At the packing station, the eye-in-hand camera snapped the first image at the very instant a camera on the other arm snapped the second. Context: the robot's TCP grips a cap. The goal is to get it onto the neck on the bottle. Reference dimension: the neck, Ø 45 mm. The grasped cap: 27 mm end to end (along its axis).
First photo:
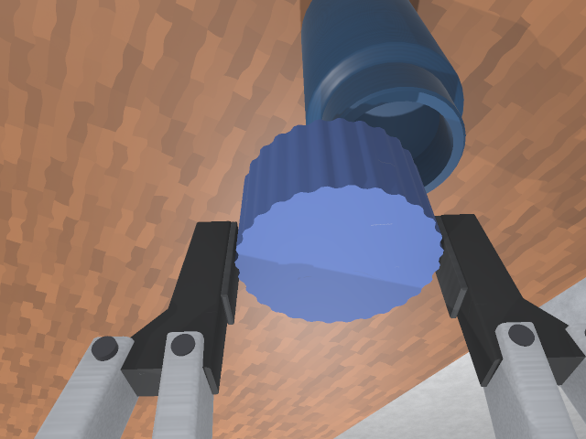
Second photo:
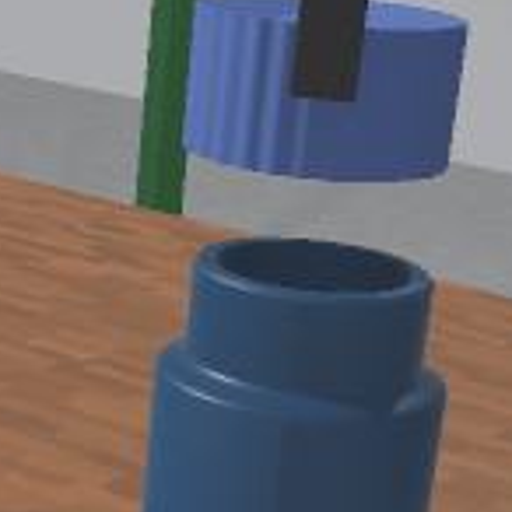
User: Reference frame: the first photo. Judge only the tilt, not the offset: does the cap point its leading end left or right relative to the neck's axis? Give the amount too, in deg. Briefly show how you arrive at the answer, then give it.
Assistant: Leading end at [330, 195]
20 mm back along its center line: [336, 244]
If it were straight, that would be at [336, 244]
The difference has a component of 0.0 px left
At about 3.82 px/mm, that's 0.0 / 3.82 = 0.0 mm
Its back end leans asin(0.0 / 20) = 0° that way
Final answer: 0°
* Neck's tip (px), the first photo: [394, 154]
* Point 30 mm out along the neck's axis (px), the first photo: [414, 217]
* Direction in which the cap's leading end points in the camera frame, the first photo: [-0.02, -0.69, 0.72]
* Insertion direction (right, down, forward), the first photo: [-0.02, -0.69, 0.73]
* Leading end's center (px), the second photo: [314, 153]
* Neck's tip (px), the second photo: [313, 266]
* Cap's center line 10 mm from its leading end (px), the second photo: [320, 101]
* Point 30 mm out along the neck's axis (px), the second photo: [333, 103]
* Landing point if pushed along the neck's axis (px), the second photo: [303, 238]
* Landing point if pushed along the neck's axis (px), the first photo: [327, 162]
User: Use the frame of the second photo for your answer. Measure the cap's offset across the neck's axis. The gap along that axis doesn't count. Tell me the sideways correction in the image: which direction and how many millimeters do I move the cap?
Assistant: Right, 2.5 mm
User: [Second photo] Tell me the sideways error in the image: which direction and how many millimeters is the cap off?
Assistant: Left, 2.5 mm
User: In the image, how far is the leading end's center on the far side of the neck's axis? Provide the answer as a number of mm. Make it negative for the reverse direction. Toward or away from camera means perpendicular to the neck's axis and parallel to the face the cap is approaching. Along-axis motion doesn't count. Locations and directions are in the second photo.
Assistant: 21.5
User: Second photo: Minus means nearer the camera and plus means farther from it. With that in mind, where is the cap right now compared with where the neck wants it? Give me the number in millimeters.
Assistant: +21.5 mm
